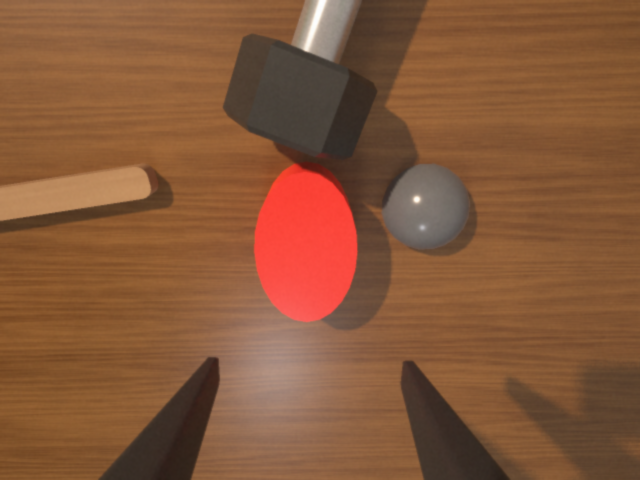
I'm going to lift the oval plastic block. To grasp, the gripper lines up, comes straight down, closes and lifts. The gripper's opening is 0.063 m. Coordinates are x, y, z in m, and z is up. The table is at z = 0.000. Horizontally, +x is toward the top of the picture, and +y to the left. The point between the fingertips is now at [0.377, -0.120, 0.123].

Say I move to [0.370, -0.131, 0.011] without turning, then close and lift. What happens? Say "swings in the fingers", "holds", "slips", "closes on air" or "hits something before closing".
hits something before closing
